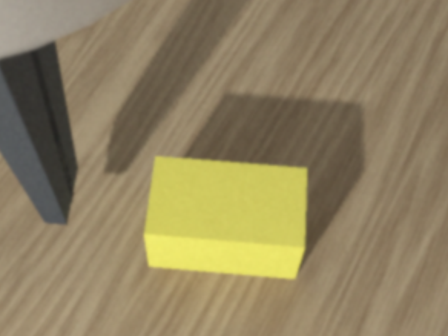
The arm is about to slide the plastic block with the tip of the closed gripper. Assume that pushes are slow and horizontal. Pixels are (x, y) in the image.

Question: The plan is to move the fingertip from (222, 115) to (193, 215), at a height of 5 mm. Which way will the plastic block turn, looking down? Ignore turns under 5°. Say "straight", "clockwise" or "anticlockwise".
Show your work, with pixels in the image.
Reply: In the image, it goes mostly down.
The center of mass is at (226, 218). Projected to the push's height, it's at (225, 226).
The push's line passes left of the center of mass.
Pushing down, left of the center of mass, turns it counterclockwise.
Answer: anticlockwise
